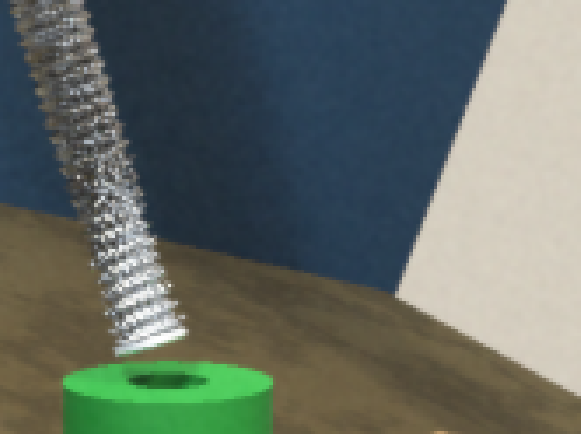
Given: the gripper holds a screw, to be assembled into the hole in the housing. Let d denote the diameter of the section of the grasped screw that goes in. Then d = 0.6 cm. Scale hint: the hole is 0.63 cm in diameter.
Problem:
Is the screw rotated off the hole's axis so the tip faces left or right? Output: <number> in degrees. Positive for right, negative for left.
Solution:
+17.1
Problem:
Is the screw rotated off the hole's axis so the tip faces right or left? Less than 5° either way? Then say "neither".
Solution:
right
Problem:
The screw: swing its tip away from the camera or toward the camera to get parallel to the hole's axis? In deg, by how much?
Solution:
away, 7.4°
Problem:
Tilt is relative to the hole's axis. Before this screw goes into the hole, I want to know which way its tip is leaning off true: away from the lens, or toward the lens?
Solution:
Toward the lens
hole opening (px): [167, 380]
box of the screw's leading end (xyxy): [116, 335, 187, 357]
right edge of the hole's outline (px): [208, 380]
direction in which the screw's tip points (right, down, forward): [0.30, 0.95, -0.07]
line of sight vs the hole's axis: 78.8°
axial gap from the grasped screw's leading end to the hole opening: 2.6 mm
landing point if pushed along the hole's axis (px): [152, 379]
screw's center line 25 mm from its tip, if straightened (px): [152, 19]
